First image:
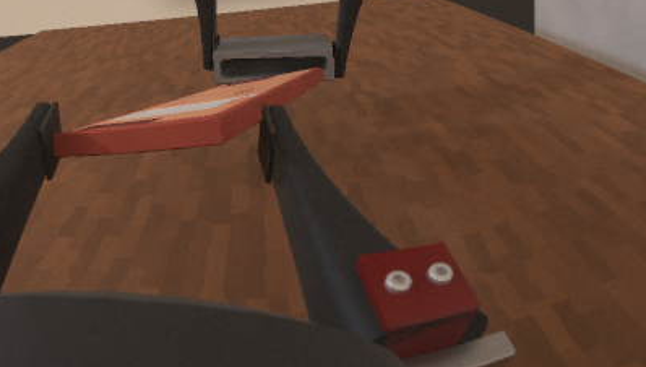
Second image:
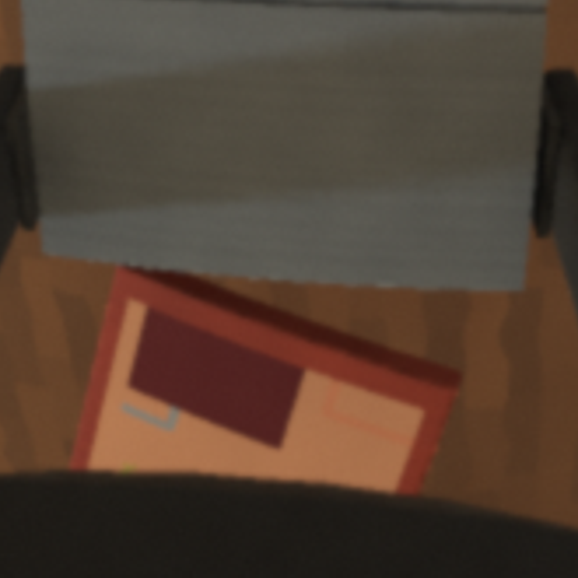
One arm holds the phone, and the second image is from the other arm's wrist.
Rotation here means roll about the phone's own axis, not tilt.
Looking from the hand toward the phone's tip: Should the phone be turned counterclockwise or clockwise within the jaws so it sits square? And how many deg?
12° clockwise
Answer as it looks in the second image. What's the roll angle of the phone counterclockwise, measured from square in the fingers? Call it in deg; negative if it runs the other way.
-12
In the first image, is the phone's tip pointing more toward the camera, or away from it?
Away
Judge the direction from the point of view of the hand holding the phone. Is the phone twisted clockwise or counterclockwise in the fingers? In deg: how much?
12° counterclockwise
